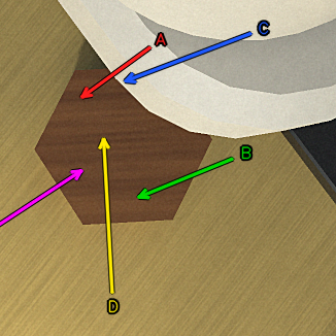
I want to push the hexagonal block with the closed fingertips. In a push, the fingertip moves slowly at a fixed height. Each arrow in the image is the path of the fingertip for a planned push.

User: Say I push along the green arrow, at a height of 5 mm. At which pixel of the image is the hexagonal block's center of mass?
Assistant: [120, 147]

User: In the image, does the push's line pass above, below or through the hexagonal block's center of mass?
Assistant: Below it

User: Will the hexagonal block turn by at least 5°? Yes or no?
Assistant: Yes
